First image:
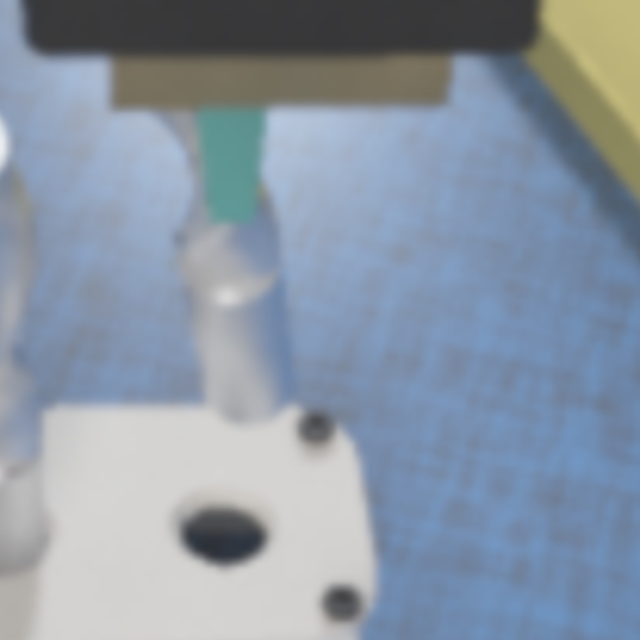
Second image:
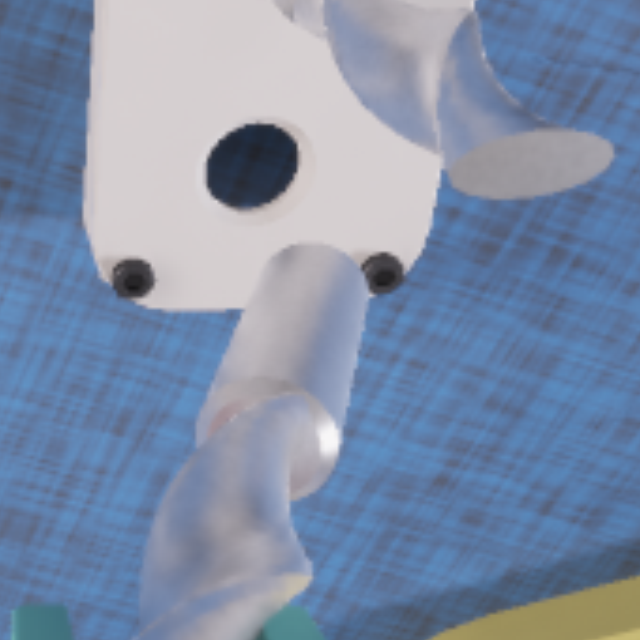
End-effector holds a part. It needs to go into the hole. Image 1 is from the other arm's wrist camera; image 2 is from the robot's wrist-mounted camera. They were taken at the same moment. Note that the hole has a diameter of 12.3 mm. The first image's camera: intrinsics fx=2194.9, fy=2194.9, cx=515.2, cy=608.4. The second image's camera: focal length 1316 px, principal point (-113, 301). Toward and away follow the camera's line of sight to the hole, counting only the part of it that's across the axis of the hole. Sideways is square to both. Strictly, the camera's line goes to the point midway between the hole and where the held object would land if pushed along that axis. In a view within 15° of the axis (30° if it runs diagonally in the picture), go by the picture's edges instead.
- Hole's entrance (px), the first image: (224, 527)
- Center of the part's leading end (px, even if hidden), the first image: (249, 387)
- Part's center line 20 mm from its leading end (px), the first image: (239, 323)
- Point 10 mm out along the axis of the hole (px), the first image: (227, 477)
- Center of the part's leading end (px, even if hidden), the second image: (312, 290)
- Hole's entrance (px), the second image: (255, 172)
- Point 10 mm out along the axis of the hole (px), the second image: (276, 207)
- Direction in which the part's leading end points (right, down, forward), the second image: [0.38, -0.34, 0.86]
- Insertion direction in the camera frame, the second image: [0.00, -0.49, 0.87]
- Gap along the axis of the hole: 26.8 mm
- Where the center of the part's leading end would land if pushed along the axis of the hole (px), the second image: (252, 187)
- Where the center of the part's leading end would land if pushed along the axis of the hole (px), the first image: (239, 527)
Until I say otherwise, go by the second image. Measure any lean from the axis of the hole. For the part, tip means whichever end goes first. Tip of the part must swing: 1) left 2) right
1
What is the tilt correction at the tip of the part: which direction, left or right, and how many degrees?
Left, 14°
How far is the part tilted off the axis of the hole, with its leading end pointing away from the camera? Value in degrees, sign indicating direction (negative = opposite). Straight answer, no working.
19
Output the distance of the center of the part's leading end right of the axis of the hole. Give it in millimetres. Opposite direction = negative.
-1.2
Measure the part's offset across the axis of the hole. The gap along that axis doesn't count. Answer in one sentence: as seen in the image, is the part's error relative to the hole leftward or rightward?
Its error is leftward.
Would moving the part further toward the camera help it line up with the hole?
Yes
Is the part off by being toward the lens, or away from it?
Away from the lens, 1.6 mm.
